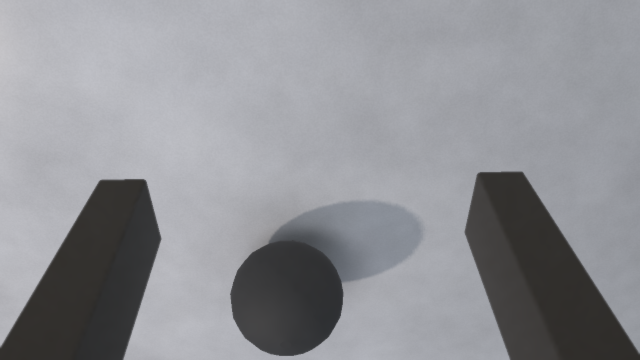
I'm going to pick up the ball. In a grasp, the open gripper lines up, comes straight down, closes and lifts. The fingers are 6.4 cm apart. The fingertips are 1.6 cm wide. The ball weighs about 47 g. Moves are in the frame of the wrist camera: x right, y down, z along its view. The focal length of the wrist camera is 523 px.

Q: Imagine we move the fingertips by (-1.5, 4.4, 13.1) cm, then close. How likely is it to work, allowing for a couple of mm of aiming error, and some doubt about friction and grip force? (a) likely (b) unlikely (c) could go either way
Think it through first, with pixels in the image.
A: Open fingertips: (214, 291) and (355, 288)
Their height above the table: 3.2 cm
Way in: clear.
The fingers overlap it by 2.1 cm from their tips.
Width at the pads: 5.0 cm
Once gripped, the pads press on it about 15° from head-on.
Weight: about 47 g
Center of mass: (287, 296), 1.1 cm horizontally from the middle of where it's gripped
The pads can hold that.
Answer: a
